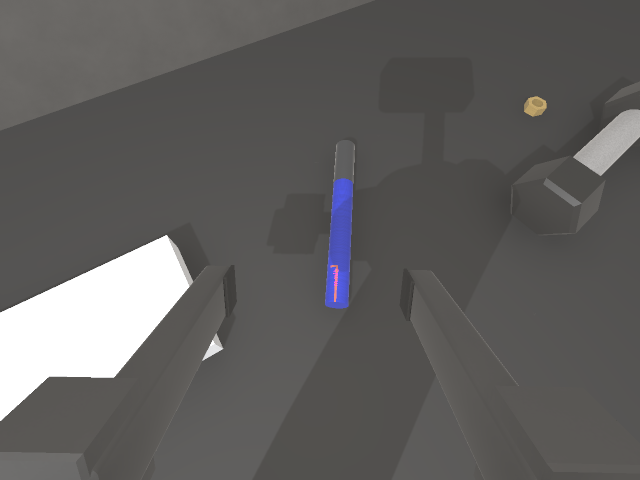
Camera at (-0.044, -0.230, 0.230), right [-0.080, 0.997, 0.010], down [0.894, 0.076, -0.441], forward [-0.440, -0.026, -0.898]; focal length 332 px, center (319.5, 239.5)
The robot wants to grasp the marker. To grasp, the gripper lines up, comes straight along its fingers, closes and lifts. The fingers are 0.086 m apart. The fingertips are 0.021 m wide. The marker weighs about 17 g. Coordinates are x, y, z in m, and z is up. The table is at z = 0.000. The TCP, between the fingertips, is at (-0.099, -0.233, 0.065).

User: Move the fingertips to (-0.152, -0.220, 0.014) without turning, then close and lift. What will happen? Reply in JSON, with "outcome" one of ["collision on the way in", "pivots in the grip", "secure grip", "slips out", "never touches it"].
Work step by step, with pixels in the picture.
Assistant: Open fingertips: (282, 237) and (400, 240)
Their height above the table: 0.014 m
Way in: clear.
The fingers overlap it by 0.013 m from their tips.
Width at the pads: 0.015 m
Once gripped, the pads press on it head-on.
Weight: about 17 g
Center of mass: (341, 215)
The pads can hold that.
Answer: {"outcome": "secure grip"}

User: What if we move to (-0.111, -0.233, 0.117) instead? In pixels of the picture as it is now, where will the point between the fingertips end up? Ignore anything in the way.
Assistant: (322, 213)

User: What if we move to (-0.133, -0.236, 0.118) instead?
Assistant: (319, 167)

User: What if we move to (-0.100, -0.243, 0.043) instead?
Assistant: (301, 294)

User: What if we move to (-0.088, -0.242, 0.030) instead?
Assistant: (302, 320)
